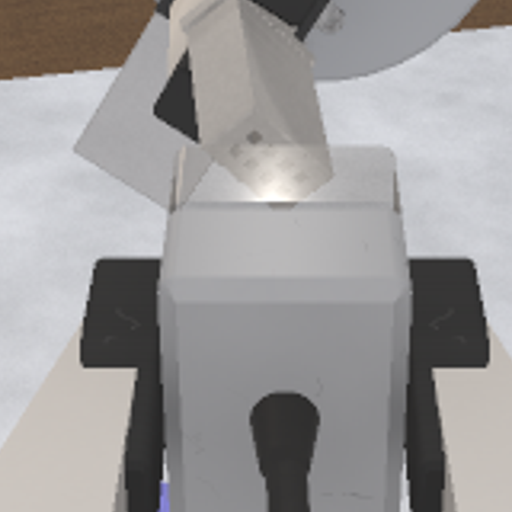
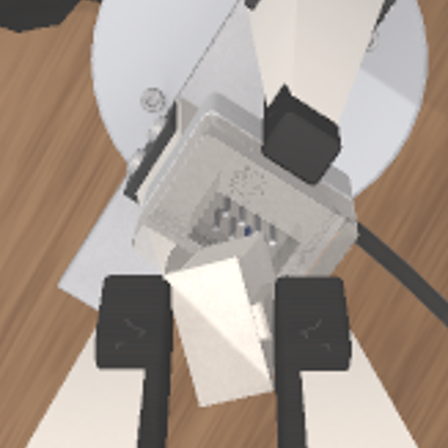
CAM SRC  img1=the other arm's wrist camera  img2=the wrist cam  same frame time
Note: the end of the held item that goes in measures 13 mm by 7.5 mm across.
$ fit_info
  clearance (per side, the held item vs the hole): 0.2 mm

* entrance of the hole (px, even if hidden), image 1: [284, 267]
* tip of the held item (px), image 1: [268, 164]
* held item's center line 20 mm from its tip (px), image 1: [250, 54]
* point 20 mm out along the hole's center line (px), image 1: [284, 168]
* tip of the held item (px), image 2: [247, 291]
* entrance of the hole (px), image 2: [243, 239]
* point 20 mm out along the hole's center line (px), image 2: [239, 297]
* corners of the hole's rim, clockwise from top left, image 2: [218, 191], [300, 242], [269, 287], [187, 237]
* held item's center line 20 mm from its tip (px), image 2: [223, 326]
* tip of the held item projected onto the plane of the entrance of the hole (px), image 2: [251, 230]
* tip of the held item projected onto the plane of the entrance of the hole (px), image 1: [266, 268]

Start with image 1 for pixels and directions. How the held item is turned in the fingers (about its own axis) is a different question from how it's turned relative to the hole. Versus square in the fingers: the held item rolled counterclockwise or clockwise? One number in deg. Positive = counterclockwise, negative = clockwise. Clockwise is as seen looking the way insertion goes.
16

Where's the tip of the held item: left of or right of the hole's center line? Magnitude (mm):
left, 2 mm

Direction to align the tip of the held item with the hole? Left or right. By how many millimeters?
right, 2 mm

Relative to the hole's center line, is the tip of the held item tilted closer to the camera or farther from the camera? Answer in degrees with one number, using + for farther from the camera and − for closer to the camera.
12

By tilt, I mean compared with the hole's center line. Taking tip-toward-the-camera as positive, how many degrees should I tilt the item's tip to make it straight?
12 degrees

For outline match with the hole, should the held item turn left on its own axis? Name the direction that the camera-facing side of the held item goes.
no

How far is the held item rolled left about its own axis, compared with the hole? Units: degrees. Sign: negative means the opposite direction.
41

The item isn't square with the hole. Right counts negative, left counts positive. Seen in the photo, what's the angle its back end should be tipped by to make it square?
-6°

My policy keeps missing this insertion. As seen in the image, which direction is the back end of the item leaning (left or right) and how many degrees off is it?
Left, 6 degrees

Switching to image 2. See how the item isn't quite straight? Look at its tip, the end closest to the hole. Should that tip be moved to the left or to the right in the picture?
Left

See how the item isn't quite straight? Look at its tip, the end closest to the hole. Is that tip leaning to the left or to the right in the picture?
Right

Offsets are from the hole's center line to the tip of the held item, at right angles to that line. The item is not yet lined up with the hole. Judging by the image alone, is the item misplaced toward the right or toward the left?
Toward the right
